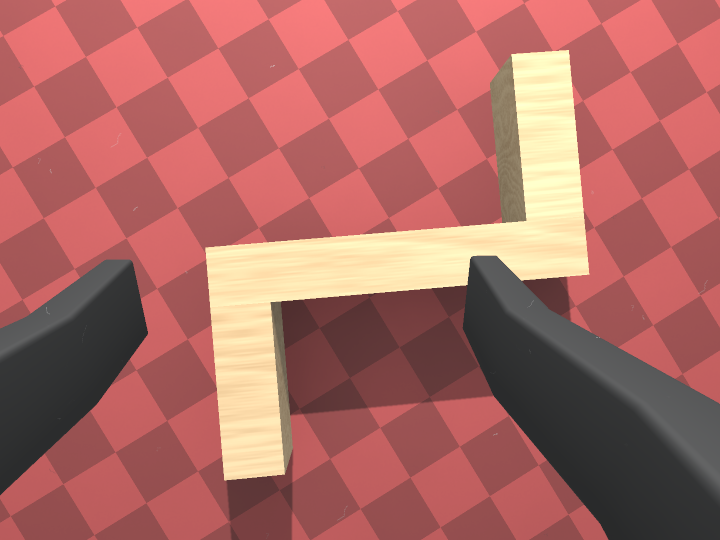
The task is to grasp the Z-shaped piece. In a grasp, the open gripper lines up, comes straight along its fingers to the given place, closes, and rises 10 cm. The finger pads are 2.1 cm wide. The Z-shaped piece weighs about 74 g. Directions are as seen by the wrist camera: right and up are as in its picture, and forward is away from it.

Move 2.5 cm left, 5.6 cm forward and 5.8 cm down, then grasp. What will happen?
It's held firmly, and lifts cleanly.

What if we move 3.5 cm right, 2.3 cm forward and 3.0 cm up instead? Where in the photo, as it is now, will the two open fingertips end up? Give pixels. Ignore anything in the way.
[296, 191] and [566, 189]

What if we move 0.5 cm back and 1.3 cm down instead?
[131, 356] and [471, 350]

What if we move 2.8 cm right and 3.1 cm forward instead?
[278, 292] and [533, 289]

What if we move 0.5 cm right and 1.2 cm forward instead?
[179, 296] and [474, 292]

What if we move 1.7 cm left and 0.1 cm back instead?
[69, 299] and [400, 295]

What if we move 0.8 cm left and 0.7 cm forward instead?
[121, 297] and [429, 293]

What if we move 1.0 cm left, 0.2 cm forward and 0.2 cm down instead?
[106, 307] and [427, 302]

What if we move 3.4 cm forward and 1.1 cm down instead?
[190, 328] and [441, 324]
